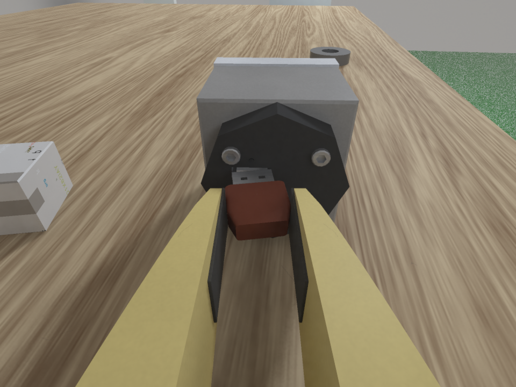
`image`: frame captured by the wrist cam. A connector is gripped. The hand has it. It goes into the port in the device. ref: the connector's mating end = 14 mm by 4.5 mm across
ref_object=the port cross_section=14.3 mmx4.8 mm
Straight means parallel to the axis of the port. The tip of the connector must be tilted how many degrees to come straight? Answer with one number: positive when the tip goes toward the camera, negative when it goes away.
-5°
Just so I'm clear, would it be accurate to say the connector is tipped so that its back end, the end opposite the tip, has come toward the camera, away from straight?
No
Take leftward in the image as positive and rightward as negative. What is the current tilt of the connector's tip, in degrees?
10°
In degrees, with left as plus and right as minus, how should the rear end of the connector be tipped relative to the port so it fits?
+10°
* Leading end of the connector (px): (251, 175)
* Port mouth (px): (251, 173)
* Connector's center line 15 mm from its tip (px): (257, 204)
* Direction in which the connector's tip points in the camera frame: [-0.14, -0.67, 0.73]
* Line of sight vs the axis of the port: 33°
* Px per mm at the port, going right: 2.8
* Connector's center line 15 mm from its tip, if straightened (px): (248, 201)
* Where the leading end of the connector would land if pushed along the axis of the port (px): (251, 173)
